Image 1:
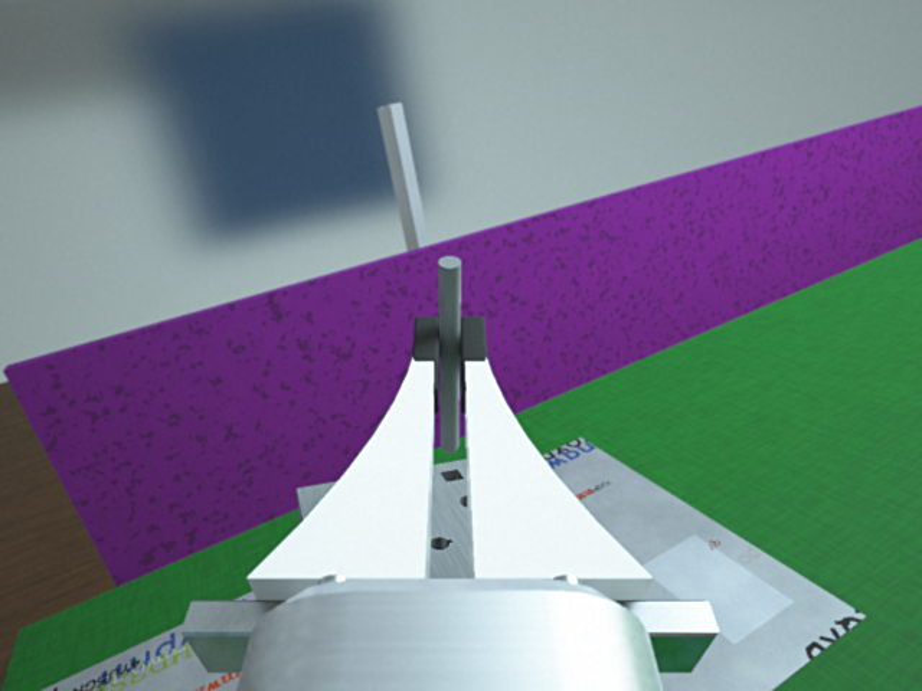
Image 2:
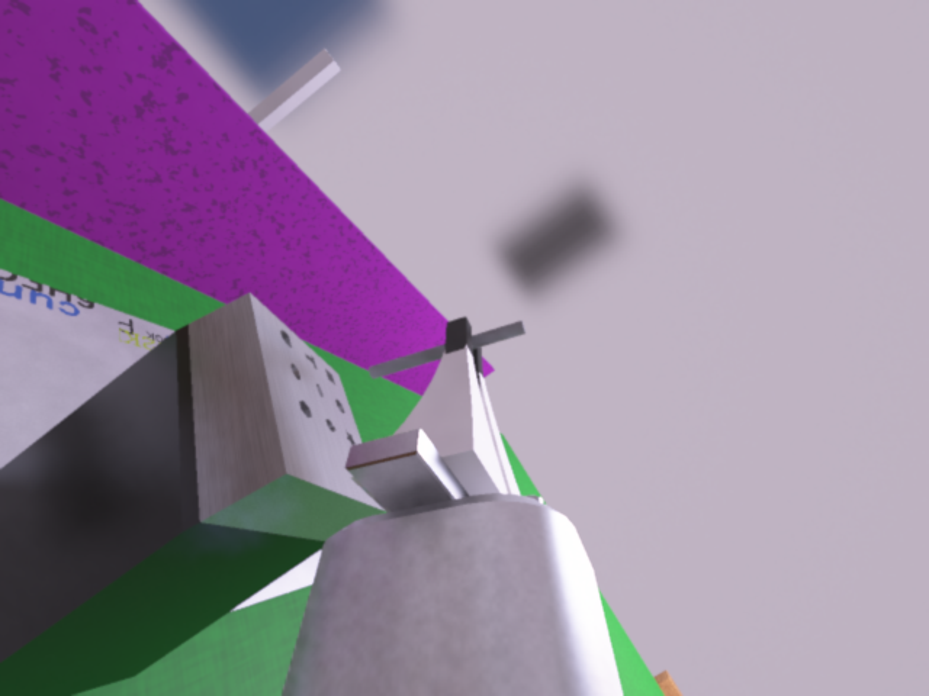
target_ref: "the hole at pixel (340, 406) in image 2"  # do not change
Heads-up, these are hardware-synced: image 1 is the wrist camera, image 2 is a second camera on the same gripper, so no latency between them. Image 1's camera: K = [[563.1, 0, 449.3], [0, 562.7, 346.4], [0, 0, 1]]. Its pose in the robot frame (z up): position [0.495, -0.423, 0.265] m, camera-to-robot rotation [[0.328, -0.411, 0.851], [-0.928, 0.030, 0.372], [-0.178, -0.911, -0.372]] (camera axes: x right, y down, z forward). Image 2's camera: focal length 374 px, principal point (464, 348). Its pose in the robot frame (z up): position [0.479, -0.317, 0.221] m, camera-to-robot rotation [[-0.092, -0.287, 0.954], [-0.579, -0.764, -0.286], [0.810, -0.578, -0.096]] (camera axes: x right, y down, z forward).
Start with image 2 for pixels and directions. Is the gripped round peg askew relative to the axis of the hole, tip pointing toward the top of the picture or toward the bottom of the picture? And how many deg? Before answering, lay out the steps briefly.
Tip at (372, 372)
50 mm back along its center line: (473, 342)
If it were straight, that would be at (466, 321)
The difference has a component of 21.5 px toward the bottom of the picture
At about 2.21 px/mm, that's 21.5 / 2.21 = 9.7 mm
Its tail end leans asin(9.7 / 50) = 11° that way, so its tip points toward the top of the picture
So: up, 11°
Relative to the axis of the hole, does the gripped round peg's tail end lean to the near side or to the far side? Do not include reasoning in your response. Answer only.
near side
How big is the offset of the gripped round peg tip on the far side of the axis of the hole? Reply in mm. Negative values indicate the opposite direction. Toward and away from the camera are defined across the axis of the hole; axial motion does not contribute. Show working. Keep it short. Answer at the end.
Image 2: tip at (372, 372), hole at (340, 406)
Image 1: tip at (449, 446), hole at (470, 501)
Let g be the gap along the axis, d the offset away from image 2's camera, and s the offset downward in image 2
s ≈ -6.4 mm
In image 2 it looks 19.4 mm out along the axis: 0.96 g + 0.27 d = 19.4
In image 1 it looks -7.5 mm across the axis (right is positive): 0.52 d + 0.86 s = -7.5
Solving: g = 21.3 mm, d = -3.8 mm
So: -3.8
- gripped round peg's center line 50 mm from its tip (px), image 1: (449, 330)
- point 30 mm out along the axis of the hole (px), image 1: (472, 423)
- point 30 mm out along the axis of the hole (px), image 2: (396, 375)
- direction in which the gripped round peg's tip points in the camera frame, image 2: [-0.93, 0.28, 0.23]
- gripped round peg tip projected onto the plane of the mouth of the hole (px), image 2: (331, 395)
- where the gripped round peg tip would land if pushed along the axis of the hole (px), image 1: (448, 500)
